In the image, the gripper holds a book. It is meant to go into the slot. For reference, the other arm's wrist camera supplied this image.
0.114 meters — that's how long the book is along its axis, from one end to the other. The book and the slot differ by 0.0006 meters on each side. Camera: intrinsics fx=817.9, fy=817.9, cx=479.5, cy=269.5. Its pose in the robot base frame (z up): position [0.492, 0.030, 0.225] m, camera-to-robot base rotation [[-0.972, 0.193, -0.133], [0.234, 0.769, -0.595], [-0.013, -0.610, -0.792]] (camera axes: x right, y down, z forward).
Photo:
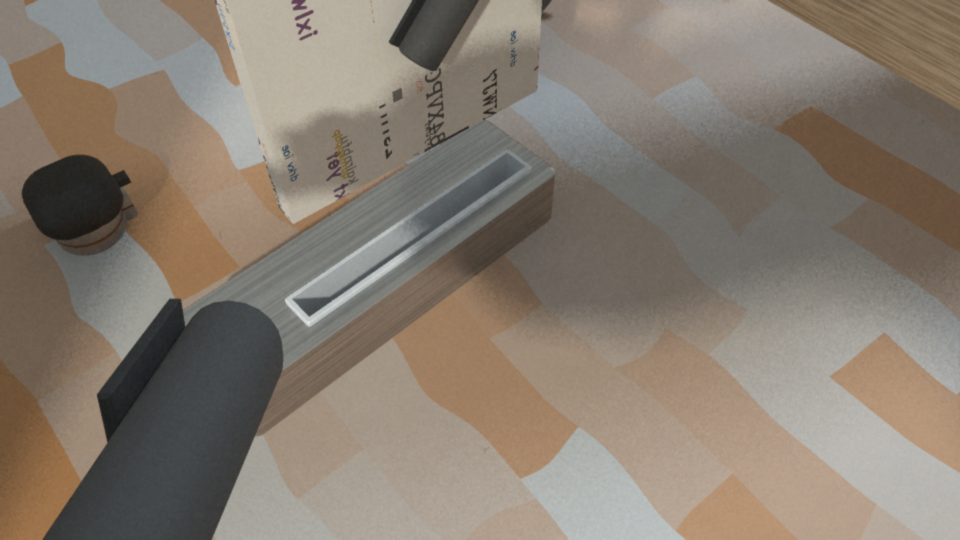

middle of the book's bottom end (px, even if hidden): [415, 148]
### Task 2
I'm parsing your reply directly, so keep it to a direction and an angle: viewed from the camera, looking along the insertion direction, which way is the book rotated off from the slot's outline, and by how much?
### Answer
clockwise 5°
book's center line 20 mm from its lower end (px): [410, 96]
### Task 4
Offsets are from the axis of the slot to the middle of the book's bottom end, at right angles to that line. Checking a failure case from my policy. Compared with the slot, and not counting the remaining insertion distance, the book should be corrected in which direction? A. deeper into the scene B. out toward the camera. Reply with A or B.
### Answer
B
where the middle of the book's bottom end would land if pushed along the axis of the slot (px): [422, 208]
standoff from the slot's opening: 26.7 mm
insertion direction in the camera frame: [0.01, 0.61, 0.79]
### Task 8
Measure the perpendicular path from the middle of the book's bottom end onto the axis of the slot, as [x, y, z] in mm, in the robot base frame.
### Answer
[3.6, 8.1, 0.0]
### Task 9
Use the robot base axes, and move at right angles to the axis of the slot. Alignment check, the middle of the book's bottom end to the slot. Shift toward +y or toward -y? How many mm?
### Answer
8.1 mm +y
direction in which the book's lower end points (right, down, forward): [0.01, 0.61, 0.79]
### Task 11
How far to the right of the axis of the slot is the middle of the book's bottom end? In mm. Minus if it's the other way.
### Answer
2.7
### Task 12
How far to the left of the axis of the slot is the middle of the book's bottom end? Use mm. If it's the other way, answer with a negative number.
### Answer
-2.7
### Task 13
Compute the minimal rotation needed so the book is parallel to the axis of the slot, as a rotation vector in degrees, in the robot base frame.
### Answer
[0, 0, 0]
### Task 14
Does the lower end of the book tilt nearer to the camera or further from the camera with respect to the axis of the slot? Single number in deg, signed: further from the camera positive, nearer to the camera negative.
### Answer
0
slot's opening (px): [415, 228]
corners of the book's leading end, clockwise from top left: [282, 211], [521, 82], [533, 92], [293, 223]
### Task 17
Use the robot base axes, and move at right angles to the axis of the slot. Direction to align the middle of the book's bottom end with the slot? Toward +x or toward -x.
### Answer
+x
